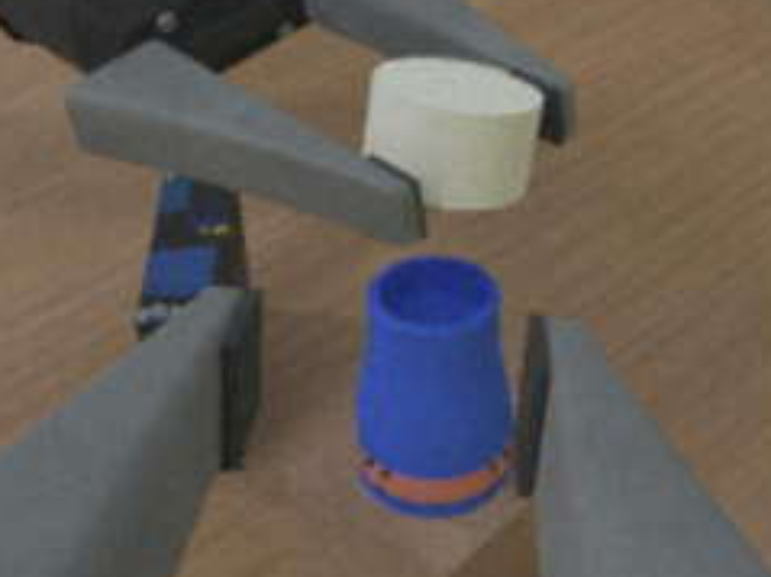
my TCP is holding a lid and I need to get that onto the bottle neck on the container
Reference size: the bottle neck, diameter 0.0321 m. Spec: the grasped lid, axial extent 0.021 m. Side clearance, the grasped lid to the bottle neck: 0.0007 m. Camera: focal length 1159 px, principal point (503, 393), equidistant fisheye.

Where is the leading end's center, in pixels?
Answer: (443, 175)
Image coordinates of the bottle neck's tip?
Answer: (433, 291)
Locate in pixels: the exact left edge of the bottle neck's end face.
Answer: (368, 291)
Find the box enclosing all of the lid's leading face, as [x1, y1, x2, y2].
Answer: [361, 144, 525, 210]
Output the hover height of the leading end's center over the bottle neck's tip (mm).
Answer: 33 mm
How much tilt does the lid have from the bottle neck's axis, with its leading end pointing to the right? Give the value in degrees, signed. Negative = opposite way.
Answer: -8
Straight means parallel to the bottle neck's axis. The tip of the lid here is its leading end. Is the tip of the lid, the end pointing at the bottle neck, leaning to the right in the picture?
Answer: No
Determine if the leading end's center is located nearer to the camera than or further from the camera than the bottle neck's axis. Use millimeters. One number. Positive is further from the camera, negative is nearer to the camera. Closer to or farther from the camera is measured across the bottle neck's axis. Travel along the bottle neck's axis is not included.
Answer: -2
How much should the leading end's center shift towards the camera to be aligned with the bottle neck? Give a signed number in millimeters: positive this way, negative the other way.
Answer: -2
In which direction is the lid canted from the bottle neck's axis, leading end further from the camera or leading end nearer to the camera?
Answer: nearer
